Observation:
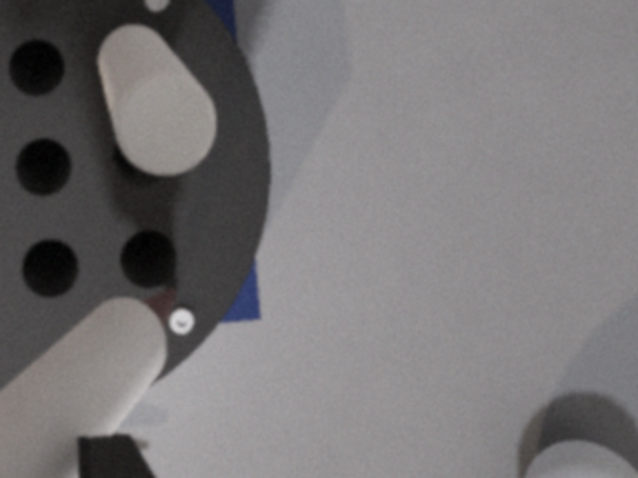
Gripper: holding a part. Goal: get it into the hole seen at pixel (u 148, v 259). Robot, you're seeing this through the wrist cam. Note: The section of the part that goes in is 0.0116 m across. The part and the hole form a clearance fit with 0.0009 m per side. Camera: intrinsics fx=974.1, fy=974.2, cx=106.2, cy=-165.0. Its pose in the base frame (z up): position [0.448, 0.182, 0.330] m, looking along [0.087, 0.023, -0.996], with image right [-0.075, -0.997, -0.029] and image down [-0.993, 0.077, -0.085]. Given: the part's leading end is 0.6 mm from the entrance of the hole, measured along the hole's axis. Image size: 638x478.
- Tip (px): (172, 293)
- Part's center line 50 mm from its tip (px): (107, 361)
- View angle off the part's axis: 20°
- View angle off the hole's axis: 19°
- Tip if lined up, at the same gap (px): (148, 259)
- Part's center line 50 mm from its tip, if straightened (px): (202, 396)
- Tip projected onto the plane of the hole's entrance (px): (171, 292)
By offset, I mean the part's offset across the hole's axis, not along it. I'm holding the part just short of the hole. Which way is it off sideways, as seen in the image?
Right.
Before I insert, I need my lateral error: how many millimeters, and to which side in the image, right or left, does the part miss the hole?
3.2 mm, right
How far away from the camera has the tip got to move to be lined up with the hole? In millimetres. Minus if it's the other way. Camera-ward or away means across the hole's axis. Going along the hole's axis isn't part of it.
-8.8
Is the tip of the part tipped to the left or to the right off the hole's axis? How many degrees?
Right, 18°
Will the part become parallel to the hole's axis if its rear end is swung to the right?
Yes
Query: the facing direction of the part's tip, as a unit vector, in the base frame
[-0.13, -0.27, -0.96]
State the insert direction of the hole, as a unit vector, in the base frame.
[0.00, 0.07, -1.00]
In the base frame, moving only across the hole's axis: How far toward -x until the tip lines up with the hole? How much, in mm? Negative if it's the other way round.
-8.1
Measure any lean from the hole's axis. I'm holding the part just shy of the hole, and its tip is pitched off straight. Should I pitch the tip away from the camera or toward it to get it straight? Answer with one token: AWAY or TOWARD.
TOWARD
